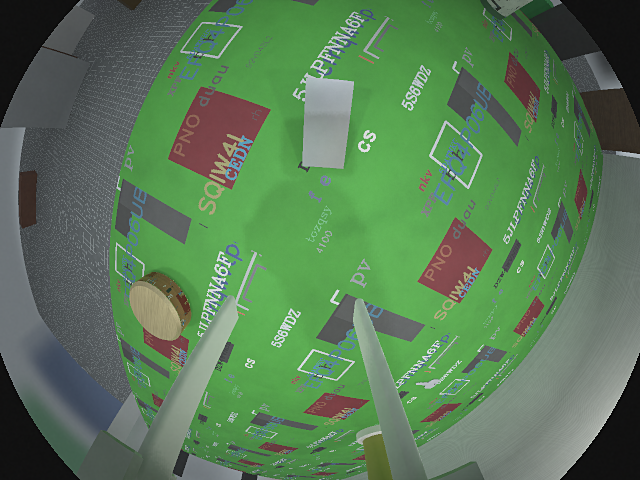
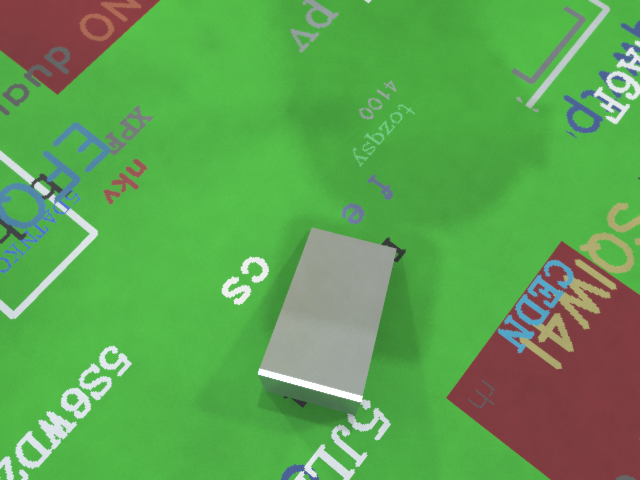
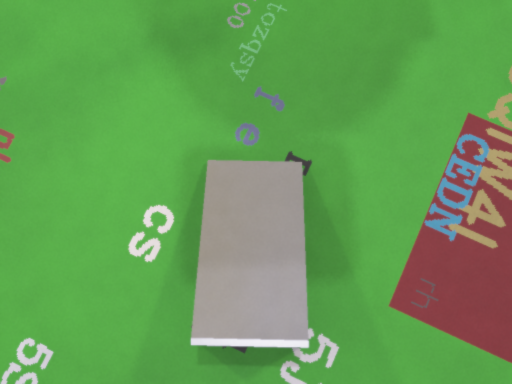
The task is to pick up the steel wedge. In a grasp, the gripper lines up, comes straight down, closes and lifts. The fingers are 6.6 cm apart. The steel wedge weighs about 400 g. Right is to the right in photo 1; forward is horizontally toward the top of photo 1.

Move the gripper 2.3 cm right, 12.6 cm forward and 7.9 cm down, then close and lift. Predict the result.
It's held firmly, and lifts cleanly.

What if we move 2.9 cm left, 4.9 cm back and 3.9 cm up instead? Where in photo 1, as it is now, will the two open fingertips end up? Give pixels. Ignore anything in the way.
(195, 400) and (304, 416)

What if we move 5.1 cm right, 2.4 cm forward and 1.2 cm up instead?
(329, 279) and (452, 274)
